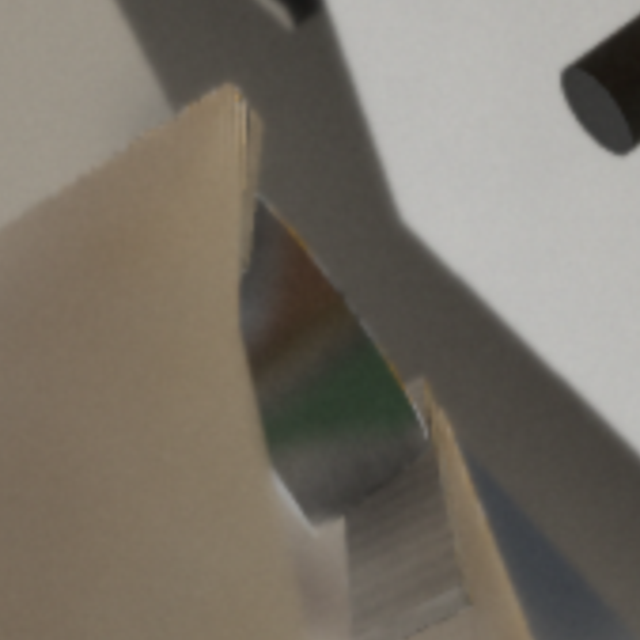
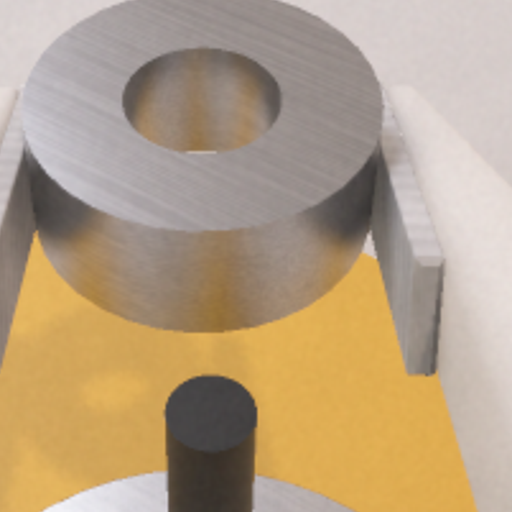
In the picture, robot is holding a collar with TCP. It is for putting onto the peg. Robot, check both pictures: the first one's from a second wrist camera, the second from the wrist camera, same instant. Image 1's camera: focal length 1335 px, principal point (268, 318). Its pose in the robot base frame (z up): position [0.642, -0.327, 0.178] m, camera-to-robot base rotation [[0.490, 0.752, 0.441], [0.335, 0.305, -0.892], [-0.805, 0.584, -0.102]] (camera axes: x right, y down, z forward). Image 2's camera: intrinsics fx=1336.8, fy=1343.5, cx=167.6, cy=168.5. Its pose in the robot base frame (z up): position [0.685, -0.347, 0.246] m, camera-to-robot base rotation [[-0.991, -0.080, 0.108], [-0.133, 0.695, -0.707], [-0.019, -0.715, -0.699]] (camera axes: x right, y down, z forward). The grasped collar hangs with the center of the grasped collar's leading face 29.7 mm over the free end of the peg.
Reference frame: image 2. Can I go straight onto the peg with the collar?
Yes. It's lined up and straight, so guide it straight on.
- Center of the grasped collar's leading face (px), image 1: (326, 314)
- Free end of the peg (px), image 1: (595, 111)
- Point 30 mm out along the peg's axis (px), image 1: (321, 311)
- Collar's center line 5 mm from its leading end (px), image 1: (280, 348)
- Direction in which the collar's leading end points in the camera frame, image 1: [0.81, -0.58, 0.10]
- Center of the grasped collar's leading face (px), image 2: (202, 203)
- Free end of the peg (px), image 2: (210, 412)
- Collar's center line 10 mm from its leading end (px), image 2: (201, 117)
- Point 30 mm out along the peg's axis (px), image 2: (212, 208)
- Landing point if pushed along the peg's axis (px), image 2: (202, 404)
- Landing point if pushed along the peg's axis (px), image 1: (594, 119)
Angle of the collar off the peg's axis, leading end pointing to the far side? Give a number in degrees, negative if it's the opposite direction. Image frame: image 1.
0
